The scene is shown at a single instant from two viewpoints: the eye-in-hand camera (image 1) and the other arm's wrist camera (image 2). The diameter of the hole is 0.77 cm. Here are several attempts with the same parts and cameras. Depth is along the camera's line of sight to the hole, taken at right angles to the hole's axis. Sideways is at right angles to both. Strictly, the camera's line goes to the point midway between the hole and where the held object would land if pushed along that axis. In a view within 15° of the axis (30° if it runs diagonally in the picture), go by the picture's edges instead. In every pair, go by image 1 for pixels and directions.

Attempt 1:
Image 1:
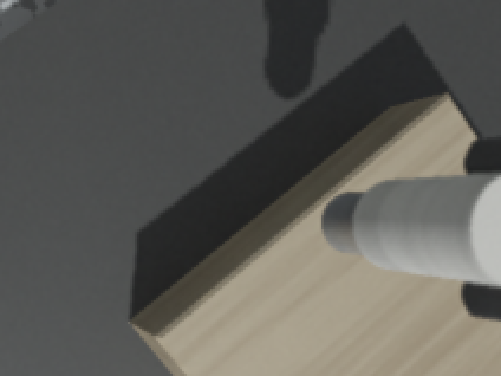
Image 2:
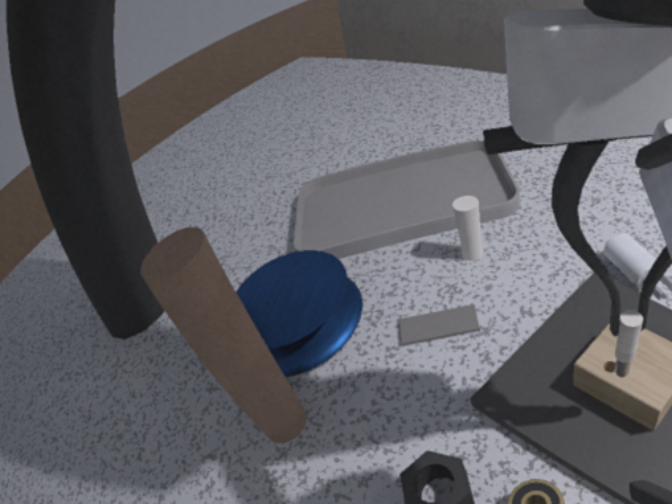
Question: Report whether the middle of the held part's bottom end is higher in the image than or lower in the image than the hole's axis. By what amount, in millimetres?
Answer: 0 mm
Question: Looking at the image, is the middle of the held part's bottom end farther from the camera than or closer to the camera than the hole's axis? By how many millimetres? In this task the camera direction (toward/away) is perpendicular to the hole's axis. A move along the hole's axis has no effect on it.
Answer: Closer, 12 mm
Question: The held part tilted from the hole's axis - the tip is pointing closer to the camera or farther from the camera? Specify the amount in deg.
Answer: 0 deg
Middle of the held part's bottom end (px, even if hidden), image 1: (344, 222)
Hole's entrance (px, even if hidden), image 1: (400, 219)
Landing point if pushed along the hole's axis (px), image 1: (313, 222)
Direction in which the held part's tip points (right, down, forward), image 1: [-0.38, -0.02, 0.92]

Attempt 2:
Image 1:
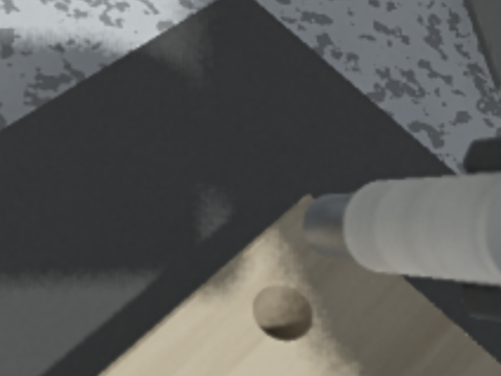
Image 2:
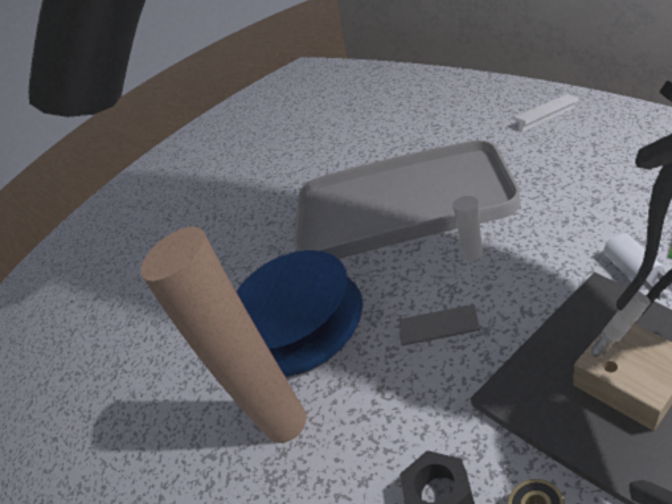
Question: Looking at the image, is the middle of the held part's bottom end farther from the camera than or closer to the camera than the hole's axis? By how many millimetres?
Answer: Farther, 8 mm
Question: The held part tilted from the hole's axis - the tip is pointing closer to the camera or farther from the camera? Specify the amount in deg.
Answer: Farther, 25 deg
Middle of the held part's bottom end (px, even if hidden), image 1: (324, 225)
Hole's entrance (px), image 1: (283, 312)
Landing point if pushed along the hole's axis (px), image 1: (302, 259)
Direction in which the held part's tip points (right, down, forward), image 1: [-0.46, -0.01, 0.89]

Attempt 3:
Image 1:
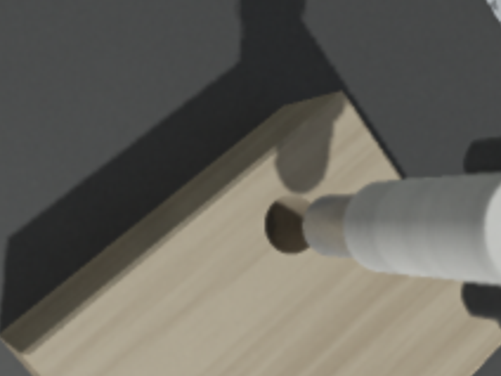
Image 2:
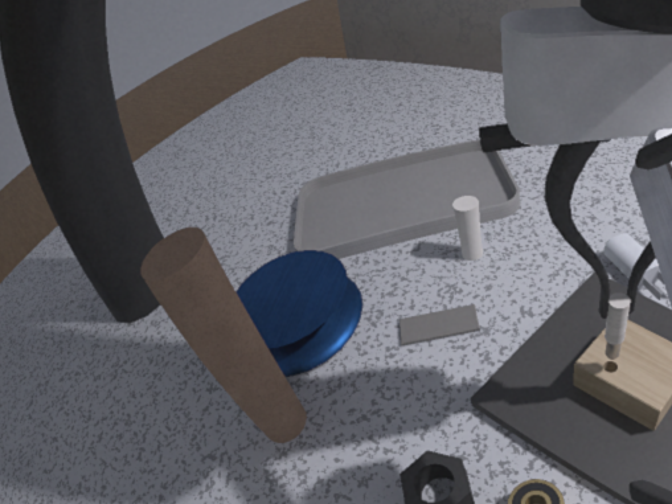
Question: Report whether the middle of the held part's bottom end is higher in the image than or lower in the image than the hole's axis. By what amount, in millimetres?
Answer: 0 mm
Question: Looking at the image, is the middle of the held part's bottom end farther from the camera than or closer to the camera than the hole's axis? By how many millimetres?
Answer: 0 mm
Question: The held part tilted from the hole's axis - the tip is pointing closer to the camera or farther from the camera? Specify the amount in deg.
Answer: 0 deg
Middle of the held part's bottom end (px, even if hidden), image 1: (324, 225)
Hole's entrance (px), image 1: (291, 224)
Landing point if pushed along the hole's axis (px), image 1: (291, 224)
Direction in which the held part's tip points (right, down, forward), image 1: [-0.46, -0.01, 0.89]

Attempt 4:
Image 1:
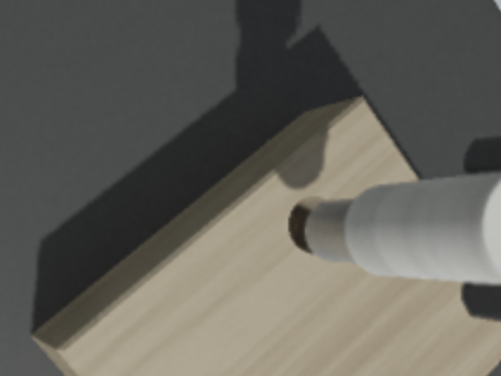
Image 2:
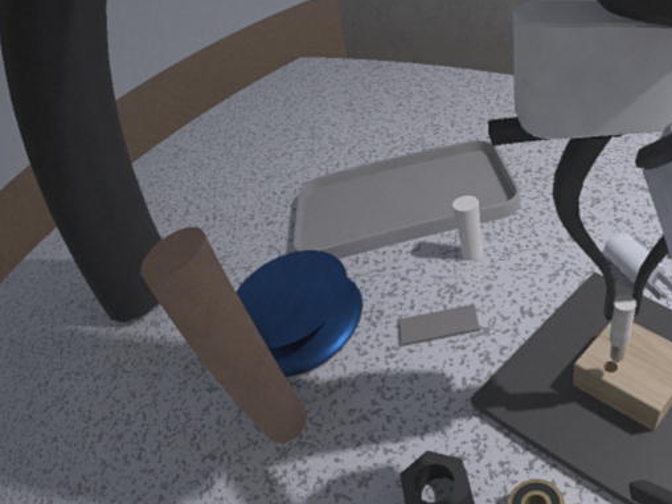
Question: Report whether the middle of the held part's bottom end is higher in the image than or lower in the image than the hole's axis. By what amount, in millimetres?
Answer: Lower, 1 mm
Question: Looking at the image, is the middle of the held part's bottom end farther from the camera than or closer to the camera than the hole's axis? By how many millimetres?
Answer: Closer, 4 mm
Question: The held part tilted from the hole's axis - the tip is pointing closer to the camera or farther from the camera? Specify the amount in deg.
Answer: 0 deg
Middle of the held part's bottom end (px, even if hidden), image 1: (326, 231)
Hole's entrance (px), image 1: (314, 225)
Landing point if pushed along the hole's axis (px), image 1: (287, 231)
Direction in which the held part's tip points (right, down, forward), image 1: [-0.45, 0.01, 0.89]

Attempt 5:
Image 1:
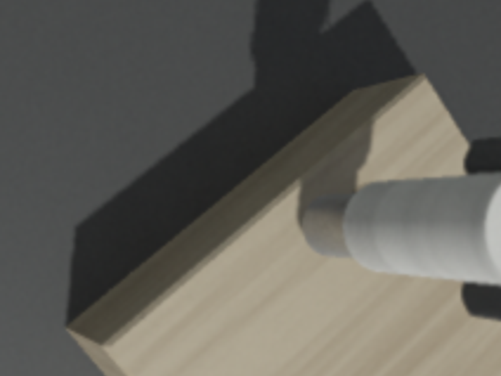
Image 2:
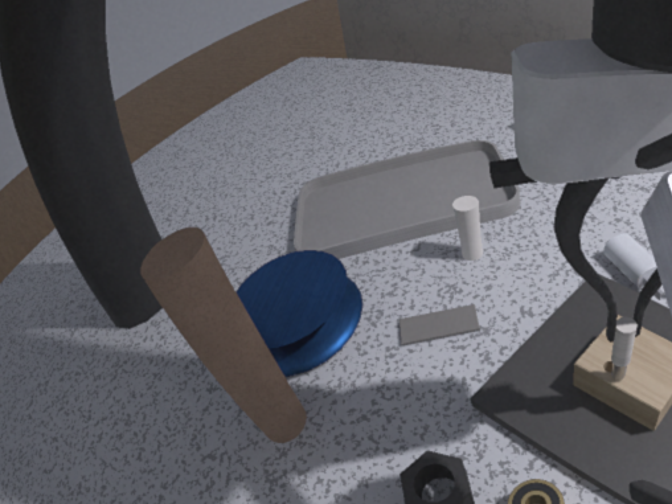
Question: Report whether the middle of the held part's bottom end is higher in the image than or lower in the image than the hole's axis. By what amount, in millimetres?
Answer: Lower, 2 mm
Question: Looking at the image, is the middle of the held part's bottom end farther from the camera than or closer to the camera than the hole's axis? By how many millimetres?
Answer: Closer, 7 mm
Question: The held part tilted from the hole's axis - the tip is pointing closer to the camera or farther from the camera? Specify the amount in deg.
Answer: 0 deg
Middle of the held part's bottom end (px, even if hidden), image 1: (323, 225)
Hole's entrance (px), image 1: (373, 211)
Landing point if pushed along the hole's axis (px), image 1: (323, 225)
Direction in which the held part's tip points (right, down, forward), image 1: [-0.47, -0.01, 0.88]

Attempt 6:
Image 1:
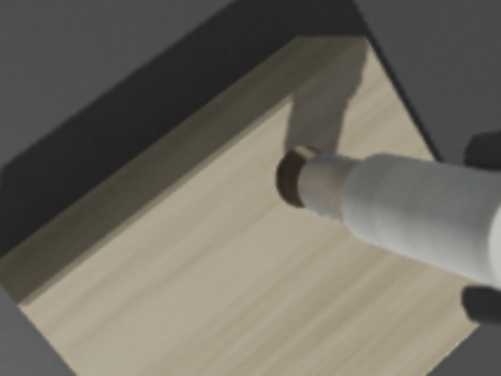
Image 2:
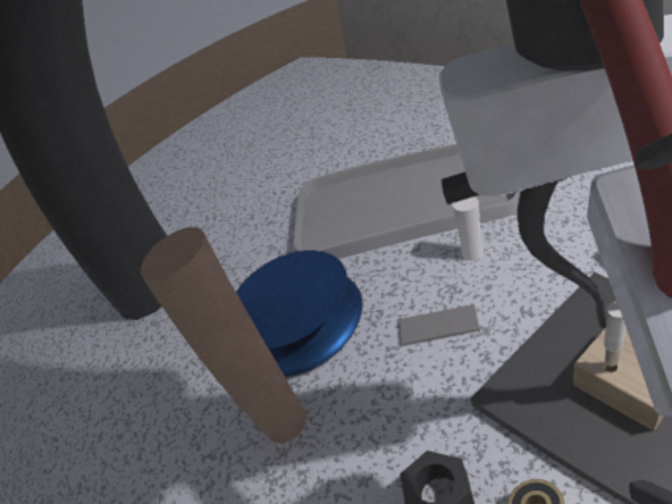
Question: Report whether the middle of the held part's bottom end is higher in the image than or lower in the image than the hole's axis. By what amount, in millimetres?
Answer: 0 mm
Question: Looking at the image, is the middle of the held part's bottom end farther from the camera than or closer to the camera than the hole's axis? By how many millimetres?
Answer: 0 mm
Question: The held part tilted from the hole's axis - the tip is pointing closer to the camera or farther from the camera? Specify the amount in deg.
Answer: 0 deg
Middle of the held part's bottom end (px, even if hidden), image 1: (318, 181)
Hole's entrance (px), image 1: (303, 177)
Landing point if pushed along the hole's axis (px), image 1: (303, 177)
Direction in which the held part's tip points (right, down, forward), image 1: [-0.49, -0.16, 0.86]
